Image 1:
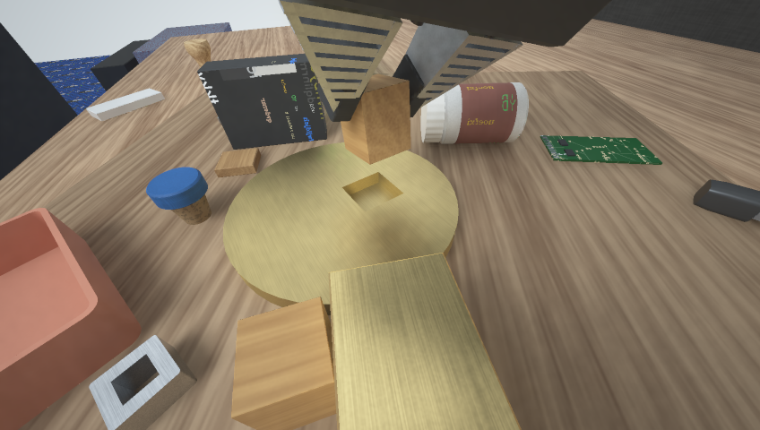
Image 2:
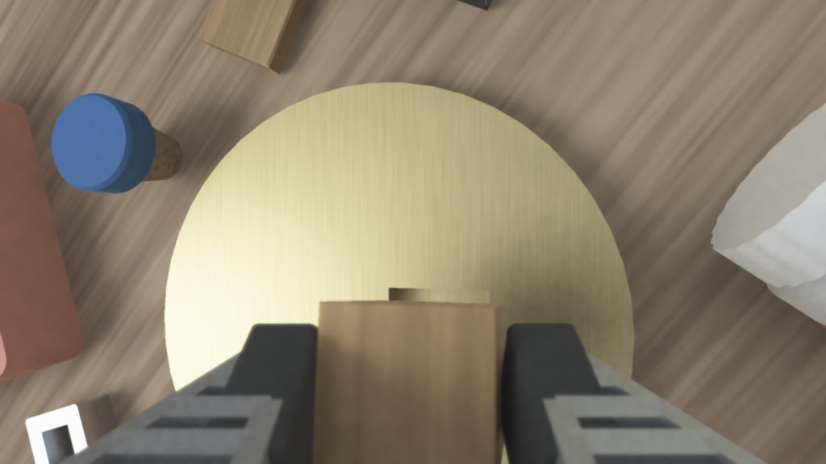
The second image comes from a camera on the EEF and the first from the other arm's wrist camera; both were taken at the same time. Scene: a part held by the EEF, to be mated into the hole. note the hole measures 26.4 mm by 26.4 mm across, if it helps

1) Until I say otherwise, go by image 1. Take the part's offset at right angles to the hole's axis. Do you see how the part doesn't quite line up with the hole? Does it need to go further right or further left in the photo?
It needs to go further left.

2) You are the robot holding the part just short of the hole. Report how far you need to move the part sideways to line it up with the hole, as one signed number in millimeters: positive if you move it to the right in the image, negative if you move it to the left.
-4.3 mm

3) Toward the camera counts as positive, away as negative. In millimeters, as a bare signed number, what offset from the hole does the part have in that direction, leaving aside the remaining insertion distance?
-3.3

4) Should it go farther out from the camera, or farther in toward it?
Farther in toward the camera, 3.3 mm.

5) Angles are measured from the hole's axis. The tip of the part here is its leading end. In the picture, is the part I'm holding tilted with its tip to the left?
No

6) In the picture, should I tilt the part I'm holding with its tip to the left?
Yes

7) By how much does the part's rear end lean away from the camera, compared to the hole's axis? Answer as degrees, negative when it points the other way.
6
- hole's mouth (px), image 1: (372, 190)
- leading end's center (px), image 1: (377, 148)
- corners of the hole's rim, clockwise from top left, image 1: (341, 187), (378, 171), (403, 193), (364, 212)
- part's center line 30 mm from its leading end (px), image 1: (370, 88)
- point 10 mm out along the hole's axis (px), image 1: (371, 176)
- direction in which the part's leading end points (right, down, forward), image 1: [0.10, 0.78, 0.62]
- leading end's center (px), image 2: (441, 365)
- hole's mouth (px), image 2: (437, 340)
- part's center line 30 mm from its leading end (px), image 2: (405, 394)
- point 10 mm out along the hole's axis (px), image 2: (430, 349)
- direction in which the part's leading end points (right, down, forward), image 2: [0.22, 0.13, 0.97]
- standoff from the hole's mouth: 25.4 mm
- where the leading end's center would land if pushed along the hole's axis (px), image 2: (459, 339)
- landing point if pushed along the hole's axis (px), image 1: (379, 186)

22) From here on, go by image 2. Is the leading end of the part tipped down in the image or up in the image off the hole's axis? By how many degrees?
down, 7 degrees

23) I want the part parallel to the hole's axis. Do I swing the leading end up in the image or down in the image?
up
